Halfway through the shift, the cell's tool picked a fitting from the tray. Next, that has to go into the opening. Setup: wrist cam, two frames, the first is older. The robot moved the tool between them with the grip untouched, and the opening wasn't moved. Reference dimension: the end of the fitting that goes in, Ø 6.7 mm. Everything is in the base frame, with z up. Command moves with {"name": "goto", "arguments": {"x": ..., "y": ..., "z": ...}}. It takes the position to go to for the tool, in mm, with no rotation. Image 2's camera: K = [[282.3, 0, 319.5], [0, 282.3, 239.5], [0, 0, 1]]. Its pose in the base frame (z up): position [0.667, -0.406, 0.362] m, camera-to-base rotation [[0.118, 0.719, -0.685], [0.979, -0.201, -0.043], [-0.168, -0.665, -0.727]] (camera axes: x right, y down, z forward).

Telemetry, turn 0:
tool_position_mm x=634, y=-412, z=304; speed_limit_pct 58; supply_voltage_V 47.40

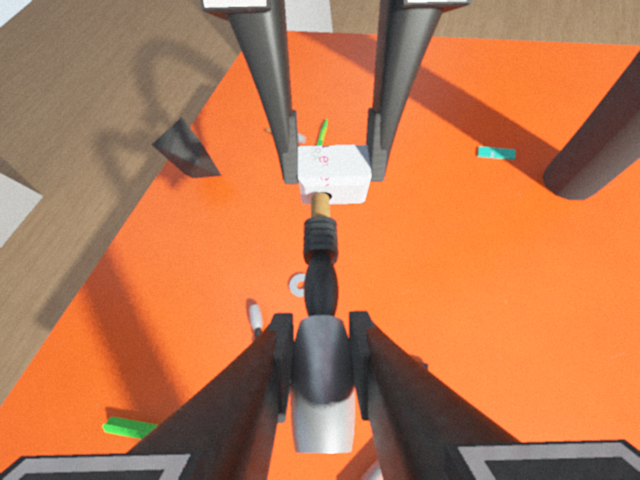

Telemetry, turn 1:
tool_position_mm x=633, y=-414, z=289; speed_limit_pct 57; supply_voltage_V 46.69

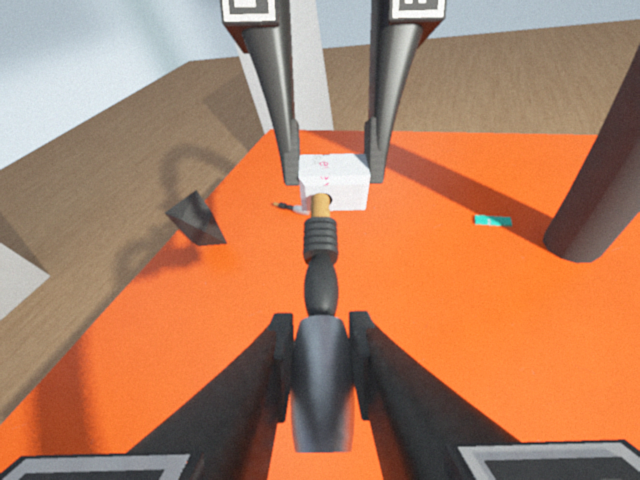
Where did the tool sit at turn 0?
x=634, y=-412, z=304
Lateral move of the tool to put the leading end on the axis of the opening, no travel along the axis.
{"name": "goto", "arguments": {"x": 633, "y": -413, "z": 286}}
